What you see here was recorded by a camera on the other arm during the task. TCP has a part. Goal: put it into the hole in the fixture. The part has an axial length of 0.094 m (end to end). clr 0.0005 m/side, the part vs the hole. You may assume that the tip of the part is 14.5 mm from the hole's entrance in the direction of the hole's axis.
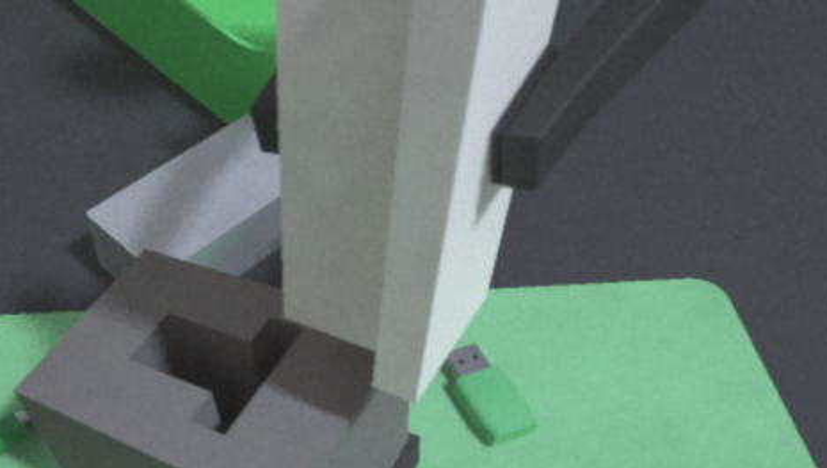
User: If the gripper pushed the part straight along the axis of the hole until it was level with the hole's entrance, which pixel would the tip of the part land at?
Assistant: (375, 361)
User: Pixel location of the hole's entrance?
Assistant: (204, 356)
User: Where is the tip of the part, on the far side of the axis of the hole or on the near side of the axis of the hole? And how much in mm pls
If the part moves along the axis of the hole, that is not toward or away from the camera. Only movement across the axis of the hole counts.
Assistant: near side, 12.4 mm
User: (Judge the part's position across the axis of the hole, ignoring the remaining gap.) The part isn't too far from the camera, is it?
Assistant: No, it isn't.
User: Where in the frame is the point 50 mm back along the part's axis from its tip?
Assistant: (394, 114)
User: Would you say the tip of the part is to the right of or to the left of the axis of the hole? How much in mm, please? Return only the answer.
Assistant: right, 42.5 mm
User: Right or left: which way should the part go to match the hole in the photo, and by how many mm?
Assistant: Left, 42.5 mm
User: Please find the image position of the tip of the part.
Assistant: (374, 320)
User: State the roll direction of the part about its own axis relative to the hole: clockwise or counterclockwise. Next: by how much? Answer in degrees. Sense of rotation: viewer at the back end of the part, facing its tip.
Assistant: 0 degrees
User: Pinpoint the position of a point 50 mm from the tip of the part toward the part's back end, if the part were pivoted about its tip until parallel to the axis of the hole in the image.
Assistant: (367, 123)
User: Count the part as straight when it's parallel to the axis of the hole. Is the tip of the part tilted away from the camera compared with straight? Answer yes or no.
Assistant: no
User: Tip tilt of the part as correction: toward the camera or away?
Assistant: As correction, the tip should be tilted 2° away from the camera.
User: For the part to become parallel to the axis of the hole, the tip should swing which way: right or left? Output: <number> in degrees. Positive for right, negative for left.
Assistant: +6
